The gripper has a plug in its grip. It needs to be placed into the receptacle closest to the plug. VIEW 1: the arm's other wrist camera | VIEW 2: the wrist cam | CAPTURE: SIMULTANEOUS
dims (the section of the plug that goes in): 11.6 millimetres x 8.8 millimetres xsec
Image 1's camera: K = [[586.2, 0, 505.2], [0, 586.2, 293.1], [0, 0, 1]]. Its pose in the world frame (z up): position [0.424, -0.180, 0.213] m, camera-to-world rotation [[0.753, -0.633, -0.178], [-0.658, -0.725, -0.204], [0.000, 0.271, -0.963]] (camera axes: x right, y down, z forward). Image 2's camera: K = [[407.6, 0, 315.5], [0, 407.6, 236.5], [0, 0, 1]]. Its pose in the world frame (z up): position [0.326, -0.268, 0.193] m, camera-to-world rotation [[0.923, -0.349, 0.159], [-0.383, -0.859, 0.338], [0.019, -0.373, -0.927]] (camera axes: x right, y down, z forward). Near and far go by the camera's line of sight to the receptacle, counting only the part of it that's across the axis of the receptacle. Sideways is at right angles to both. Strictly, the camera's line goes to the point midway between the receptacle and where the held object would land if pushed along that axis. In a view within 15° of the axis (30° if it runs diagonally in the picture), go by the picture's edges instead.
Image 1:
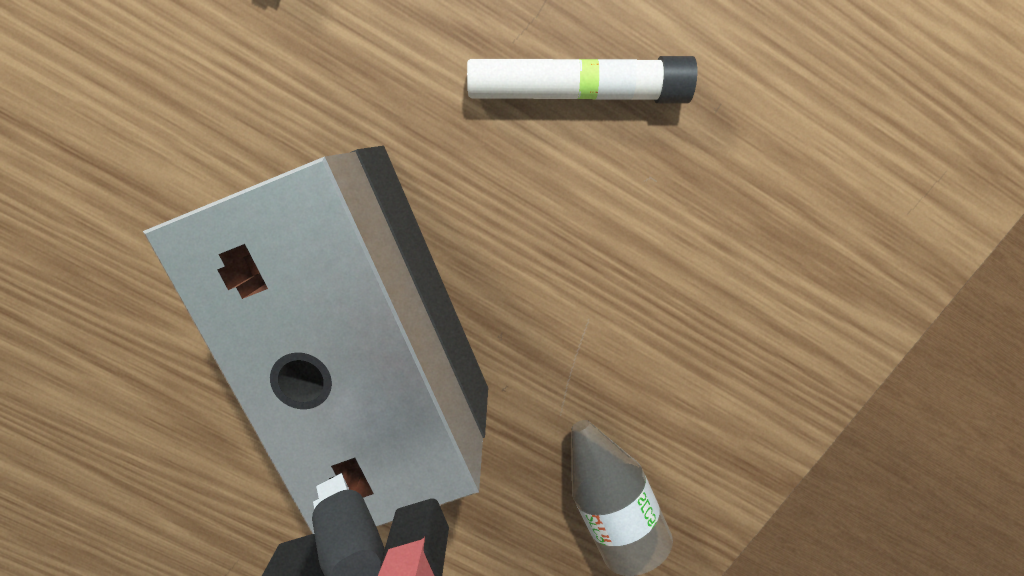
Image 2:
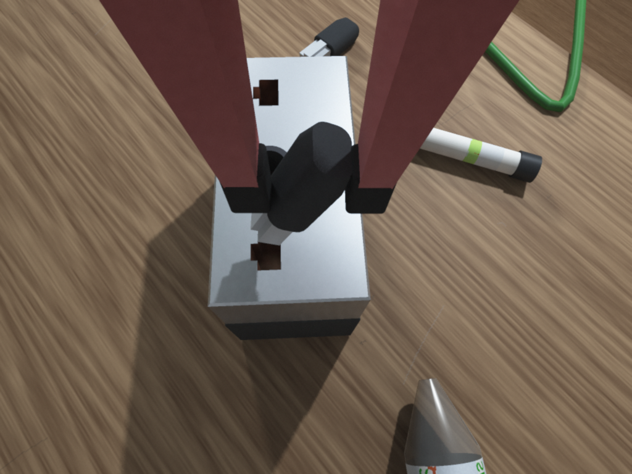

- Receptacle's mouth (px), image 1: (352, 480)
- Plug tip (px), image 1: (338, 498)
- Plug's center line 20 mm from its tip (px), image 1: (348, 535)
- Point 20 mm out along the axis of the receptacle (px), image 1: (331, 527)
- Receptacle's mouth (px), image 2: (269, 251)
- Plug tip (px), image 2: (269, 225)
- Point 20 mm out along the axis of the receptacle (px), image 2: (262, 226)
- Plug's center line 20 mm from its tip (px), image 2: (295, 193)
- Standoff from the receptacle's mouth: 13 mm
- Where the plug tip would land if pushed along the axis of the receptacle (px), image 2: (272, 242)
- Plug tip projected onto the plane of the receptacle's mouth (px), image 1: (351, 469)

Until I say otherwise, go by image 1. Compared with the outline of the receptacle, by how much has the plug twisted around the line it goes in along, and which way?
Clockwise, 2°.

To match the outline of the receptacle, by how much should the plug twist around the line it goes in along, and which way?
Anticlockwise, 2°.

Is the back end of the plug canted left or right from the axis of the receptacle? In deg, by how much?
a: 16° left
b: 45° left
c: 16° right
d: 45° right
c

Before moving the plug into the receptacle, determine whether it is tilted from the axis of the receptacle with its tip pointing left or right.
Left

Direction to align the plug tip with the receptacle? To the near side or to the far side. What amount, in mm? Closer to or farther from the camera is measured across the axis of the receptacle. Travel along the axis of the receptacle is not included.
3 mm to the far side

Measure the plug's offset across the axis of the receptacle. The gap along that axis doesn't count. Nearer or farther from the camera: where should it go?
farther

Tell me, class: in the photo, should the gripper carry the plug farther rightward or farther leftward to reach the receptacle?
It should carry it farther rightward.

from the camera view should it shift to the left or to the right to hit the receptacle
to the right

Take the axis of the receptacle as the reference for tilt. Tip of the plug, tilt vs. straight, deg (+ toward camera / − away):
-19°

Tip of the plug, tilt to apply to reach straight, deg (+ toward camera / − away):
19°

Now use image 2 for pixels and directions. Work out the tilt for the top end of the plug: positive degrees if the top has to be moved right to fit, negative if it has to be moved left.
-24°

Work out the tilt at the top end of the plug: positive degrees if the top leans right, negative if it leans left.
+24°
